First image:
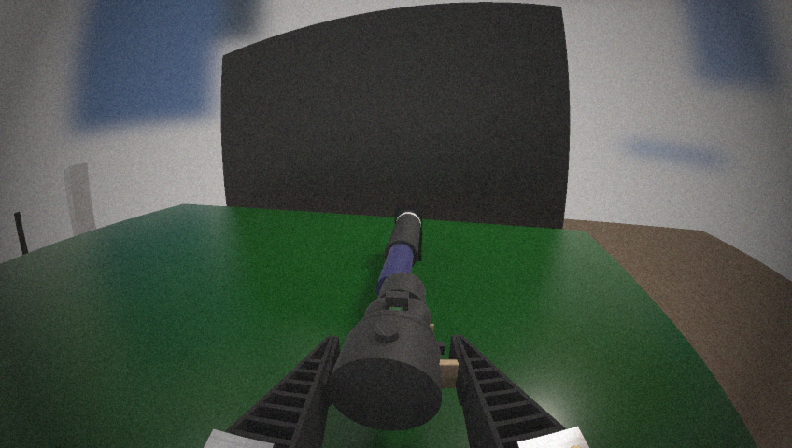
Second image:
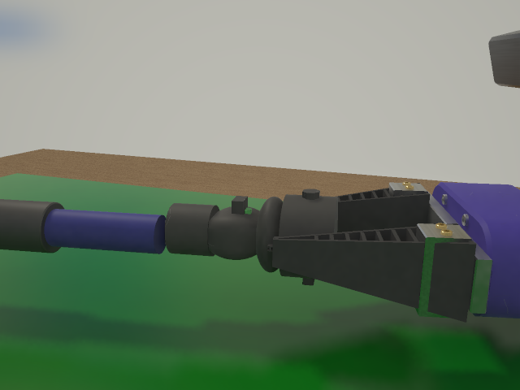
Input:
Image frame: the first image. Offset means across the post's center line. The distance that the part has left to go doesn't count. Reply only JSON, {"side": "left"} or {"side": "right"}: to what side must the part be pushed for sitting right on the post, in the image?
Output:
{"side": "left"}
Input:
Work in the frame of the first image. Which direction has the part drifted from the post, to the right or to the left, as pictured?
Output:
It has drifted to the right.
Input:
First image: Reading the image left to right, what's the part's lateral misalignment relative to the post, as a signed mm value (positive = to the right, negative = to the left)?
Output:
+6.3 mm
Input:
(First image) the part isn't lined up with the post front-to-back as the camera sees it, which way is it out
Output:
forward, toward the camera
